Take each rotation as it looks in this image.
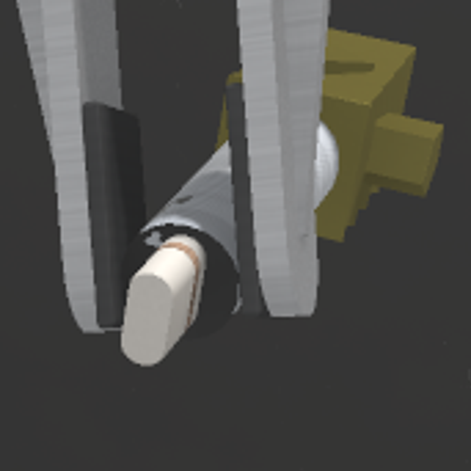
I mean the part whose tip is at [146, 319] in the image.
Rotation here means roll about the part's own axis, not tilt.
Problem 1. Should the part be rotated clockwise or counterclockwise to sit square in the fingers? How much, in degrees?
Counterclockwise, 19°

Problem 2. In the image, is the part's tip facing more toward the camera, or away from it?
Toward
